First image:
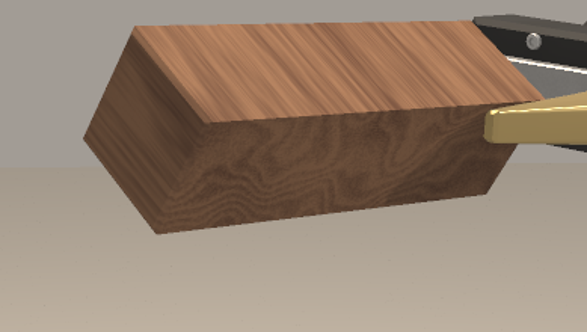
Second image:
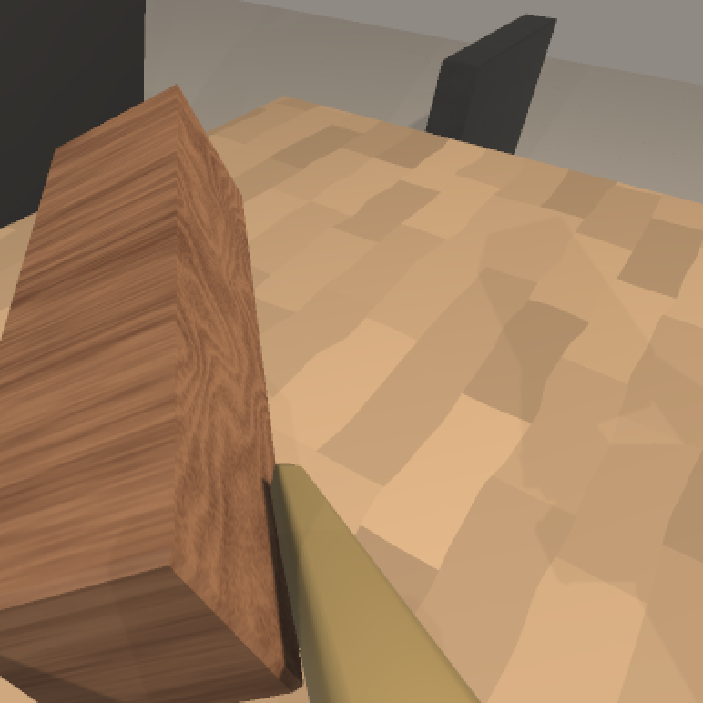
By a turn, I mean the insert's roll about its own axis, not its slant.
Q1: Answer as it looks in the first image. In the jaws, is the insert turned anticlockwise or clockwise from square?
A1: clockwise

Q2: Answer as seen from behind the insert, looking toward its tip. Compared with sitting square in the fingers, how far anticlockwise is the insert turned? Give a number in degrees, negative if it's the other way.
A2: 31

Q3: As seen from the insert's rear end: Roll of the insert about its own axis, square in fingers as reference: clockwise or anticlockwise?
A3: anticlockwise

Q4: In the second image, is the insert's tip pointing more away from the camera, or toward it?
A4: away
